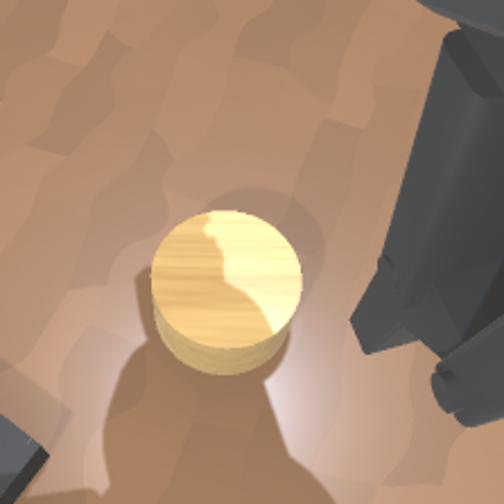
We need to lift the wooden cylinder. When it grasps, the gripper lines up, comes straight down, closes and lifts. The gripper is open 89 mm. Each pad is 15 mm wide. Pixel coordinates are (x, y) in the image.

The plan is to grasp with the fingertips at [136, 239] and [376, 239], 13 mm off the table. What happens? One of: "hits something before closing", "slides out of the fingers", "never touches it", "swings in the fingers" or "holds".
slides out of the fingers
